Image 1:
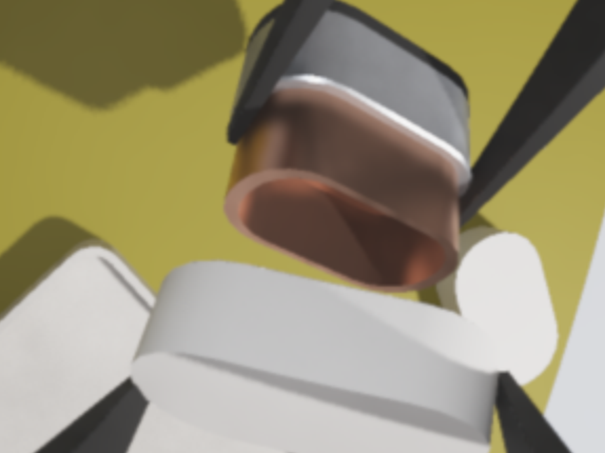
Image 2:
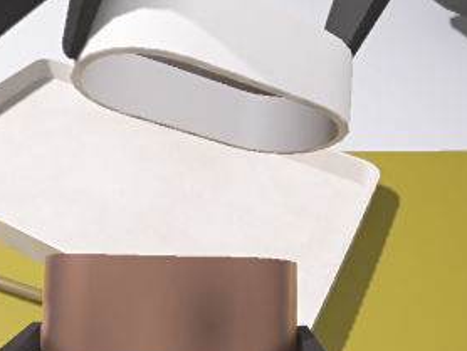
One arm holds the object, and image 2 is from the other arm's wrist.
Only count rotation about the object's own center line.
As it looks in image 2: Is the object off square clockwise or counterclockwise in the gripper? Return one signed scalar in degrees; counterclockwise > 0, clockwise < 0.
9

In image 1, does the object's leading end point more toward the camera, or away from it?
away

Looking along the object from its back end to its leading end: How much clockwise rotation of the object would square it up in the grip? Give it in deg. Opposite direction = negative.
-9

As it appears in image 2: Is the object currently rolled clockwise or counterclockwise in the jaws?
counterclockwise

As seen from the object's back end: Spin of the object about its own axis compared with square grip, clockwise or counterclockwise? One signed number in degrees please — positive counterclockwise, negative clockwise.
-9
